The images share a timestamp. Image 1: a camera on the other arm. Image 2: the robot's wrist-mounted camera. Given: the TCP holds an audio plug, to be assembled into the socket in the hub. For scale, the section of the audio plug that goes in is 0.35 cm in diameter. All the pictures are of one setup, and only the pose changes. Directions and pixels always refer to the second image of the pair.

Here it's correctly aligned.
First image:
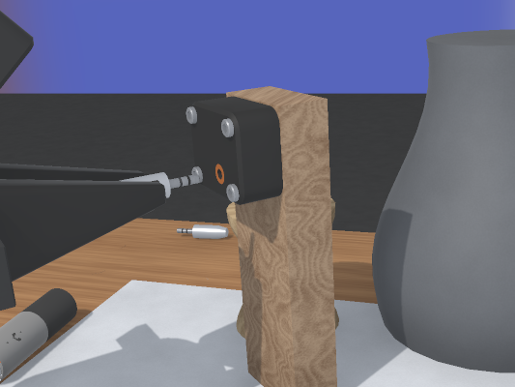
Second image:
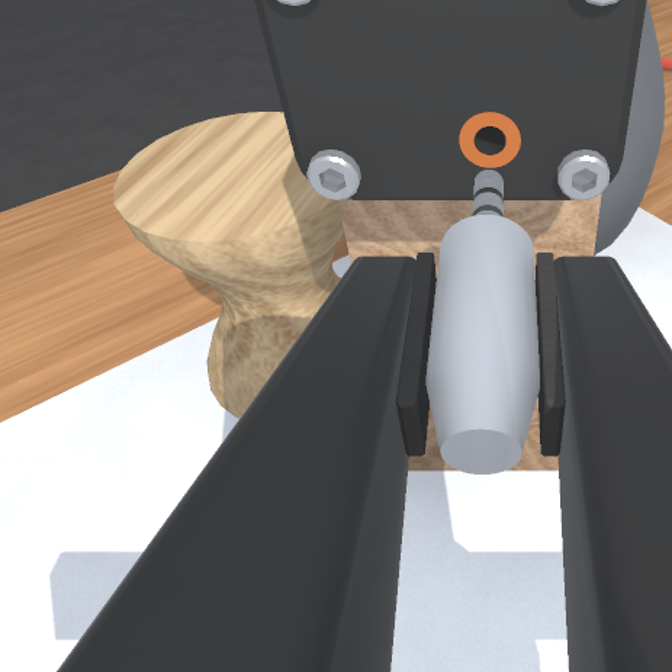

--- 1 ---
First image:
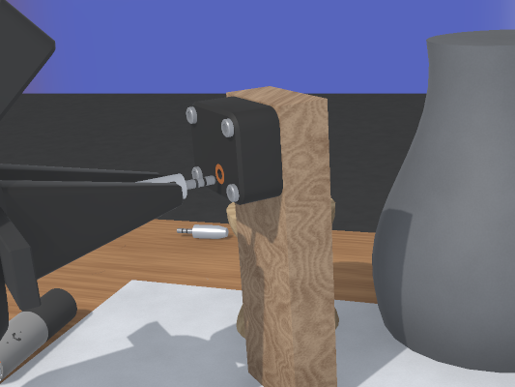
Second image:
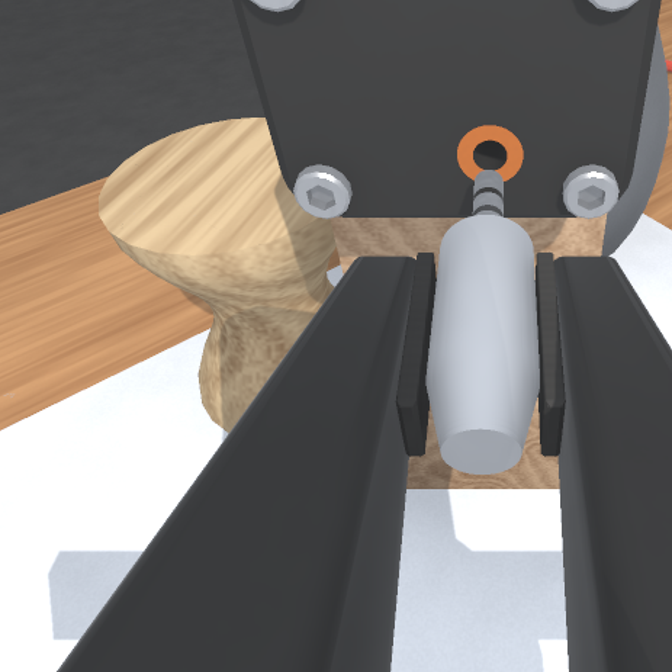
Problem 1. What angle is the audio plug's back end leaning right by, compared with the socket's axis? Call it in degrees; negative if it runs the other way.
0

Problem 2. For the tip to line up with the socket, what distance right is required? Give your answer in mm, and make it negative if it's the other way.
0.1

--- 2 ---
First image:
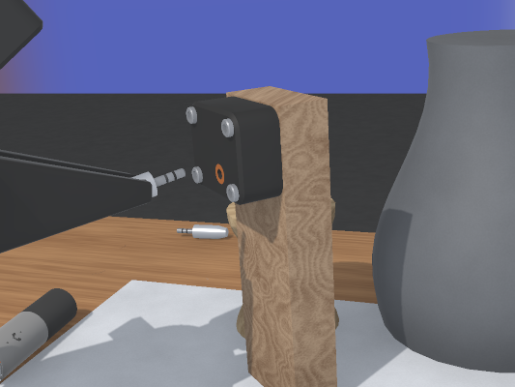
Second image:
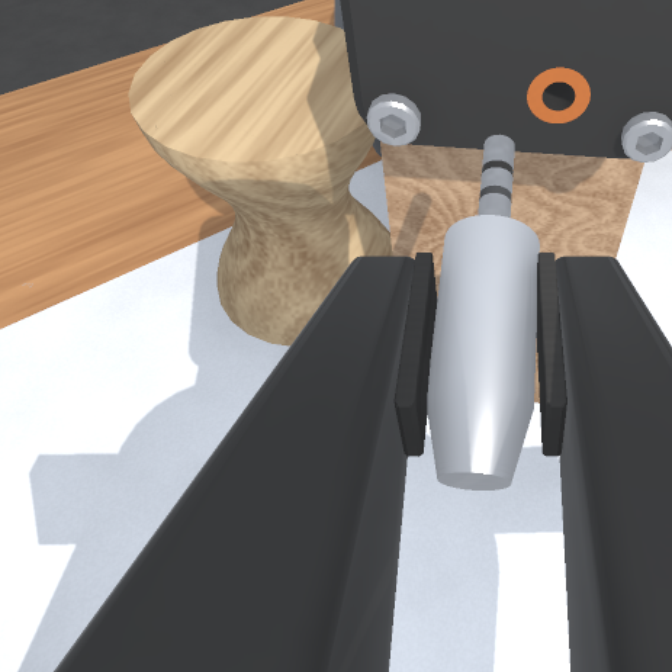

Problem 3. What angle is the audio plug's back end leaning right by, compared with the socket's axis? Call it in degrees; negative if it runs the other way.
-2

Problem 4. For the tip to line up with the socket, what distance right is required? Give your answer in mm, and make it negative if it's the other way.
7.1

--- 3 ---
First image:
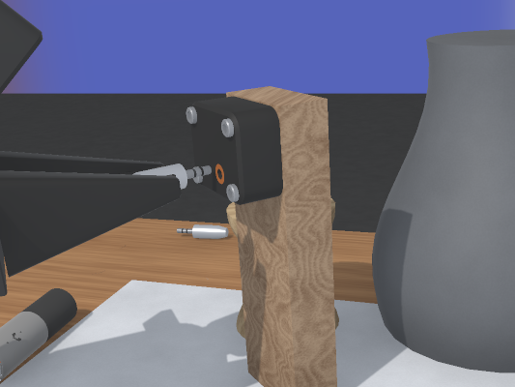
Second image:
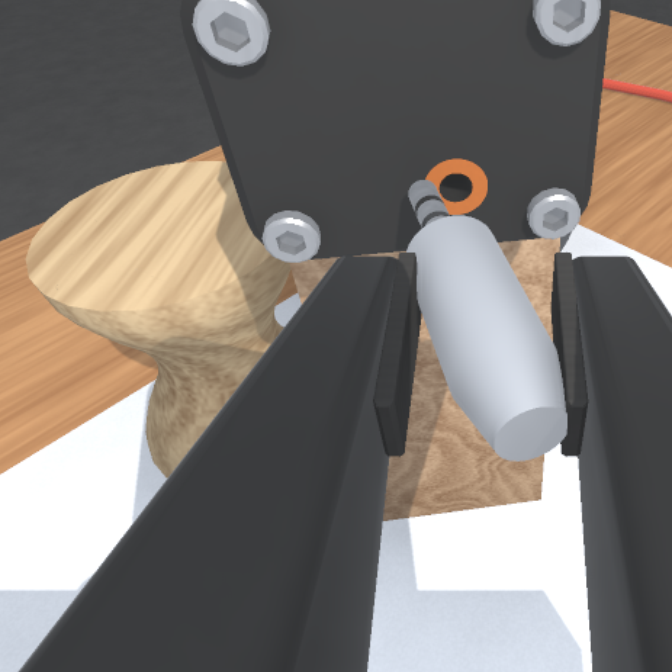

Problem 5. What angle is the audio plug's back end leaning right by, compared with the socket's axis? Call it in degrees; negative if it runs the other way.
10

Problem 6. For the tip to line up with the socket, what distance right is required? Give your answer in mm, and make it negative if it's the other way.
4.3
